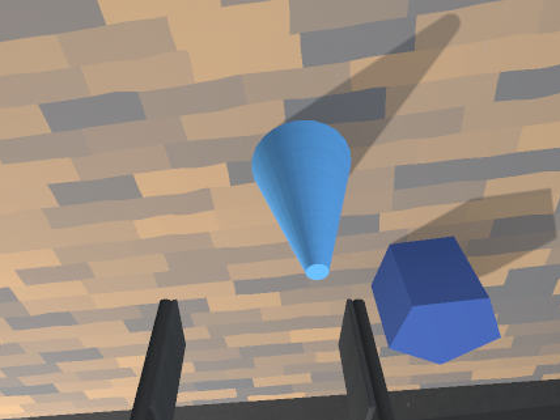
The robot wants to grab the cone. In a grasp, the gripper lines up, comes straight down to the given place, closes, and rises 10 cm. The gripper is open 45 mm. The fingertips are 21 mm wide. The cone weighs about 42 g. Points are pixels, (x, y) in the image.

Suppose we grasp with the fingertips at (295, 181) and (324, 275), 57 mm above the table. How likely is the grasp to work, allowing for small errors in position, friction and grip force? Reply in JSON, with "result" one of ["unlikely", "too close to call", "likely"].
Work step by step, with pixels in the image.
Way in: clear.
The fingers overlap it by 11 mm from their tips.
Width at the pads: 13 mm
Once gripped, the pads press on it about 15° from head-on.
Weight: about 42 g
Center of mass: (304, 190), 0 mm horizontally from the middle of where it's gripped
The pads can hold that.
Answer: {"result": "likely"}
